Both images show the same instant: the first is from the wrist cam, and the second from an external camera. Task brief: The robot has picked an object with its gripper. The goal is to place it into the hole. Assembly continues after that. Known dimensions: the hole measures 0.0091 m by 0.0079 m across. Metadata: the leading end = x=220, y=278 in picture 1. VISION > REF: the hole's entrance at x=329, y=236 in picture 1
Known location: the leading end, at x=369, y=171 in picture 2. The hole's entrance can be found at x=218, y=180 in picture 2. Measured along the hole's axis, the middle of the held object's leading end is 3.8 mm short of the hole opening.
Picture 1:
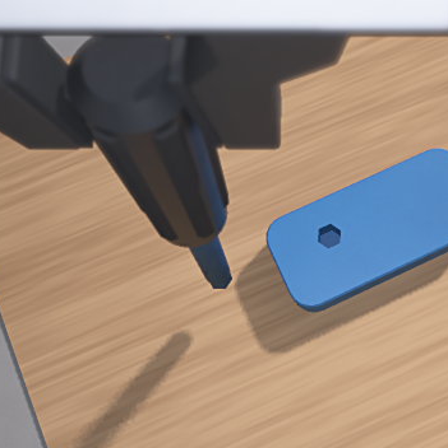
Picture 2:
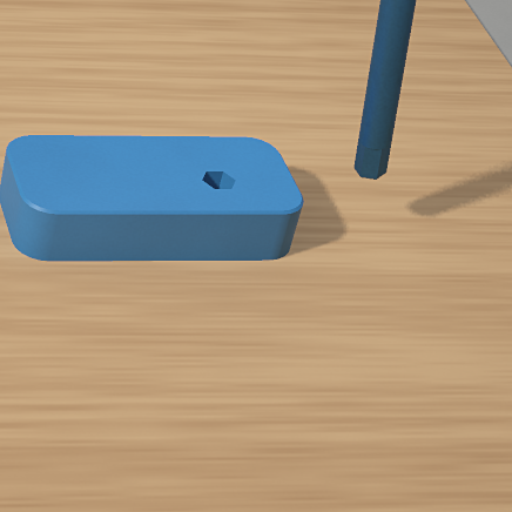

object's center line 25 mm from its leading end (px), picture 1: x=212, y=260
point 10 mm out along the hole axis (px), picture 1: x=327, y=229
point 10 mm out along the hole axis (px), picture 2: x=227, y=148
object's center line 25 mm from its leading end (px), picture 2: x=383, y=90
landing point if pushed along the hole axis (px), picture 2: x=365, y=183
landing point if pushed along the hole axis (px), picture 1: x=222, y=280
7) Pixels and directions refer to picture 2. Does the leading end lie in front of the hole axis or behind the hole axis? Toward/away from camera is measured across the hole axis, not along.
behind
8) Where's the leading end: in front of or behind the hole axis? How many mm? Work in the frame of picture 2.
behind, 16.4 mm
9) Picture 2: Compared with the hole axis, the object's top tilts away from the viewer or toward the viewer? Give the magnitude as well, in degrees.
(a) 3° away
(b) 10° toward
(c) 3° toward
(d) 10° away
c
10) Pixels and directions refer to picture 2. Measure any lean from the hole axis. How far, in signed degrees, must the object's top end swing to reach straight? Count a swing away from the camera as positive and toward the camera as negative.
+3°
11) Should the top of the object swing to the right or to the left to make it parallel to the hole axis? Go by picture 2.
right
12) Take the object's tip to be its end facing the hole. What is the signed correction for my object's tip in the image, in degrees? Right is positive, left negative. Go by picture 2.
-7°
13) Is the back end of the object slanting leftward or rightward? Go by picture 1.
It slants rightward.
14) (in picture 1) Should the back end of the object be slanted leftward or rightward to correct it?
It should be slanted leftward.
